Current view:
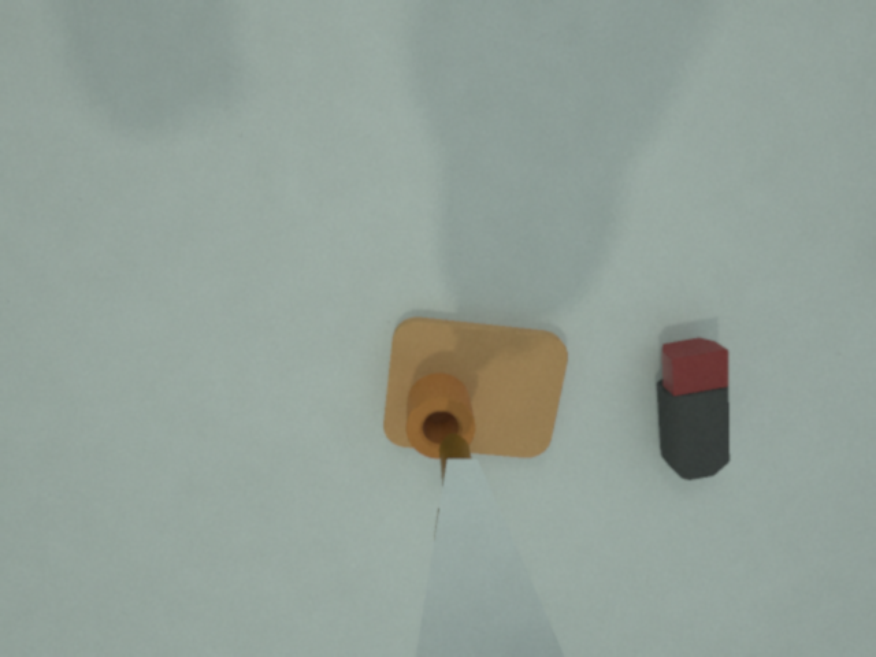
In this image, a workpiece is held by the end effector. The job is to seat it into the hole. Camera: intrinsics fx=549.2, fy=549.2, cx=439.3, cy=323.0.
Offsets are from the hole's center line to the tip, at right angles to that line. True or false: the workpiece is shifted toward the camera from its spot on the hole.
False
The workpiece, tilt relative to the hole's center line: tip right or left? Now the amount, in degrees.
Left, 0.7°
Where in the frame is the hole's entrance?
(440, 429)
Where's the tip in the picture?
(452, 441)
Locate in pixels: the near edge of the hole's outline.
(439, 412)
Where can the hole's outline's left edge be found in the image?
(422, 431)
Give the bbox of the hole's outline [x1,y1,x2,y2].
[422, 412, 459, 445]
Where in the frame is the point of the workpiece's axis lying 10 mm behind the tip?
(455, 456)
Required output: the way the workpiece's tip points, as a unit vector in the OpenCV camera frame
[-0.05, -0.25, 0.97]
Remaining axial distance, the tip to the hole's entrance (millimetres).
3 mm
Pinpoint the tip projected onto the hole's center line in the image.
(441, 434)
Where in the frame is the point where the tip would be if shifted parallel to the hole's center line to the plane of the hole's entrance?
(452, 436)
